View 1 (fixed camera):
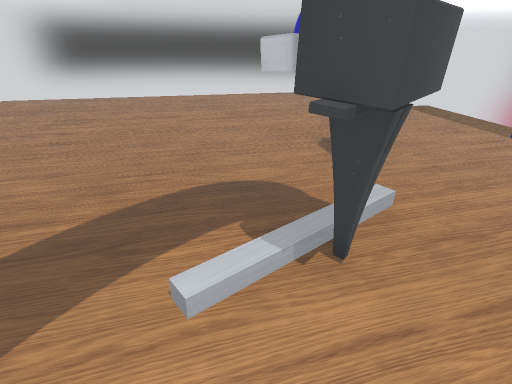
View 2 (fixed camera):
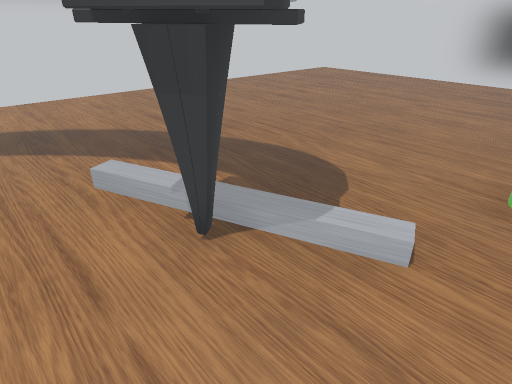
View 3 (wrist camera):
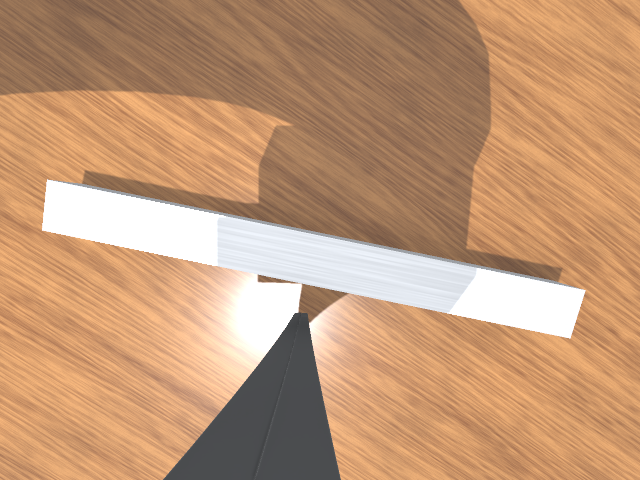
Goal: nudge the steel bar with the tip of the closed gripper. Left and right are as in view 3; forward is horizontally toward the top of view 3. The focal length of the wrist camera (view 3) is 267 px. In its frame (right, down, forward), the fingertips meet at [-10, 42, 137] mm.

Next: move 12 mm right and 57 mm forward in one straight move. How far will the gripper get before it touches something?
About 18 mm

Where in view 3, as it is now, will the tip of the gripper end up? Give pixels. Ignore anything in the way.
[324, 209]

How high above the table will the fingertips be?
5 mm

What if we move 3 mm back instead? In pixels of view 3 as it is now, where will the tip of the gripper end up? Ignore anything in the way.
[301, 326]

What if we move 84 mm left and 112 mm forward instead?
[124, 94]
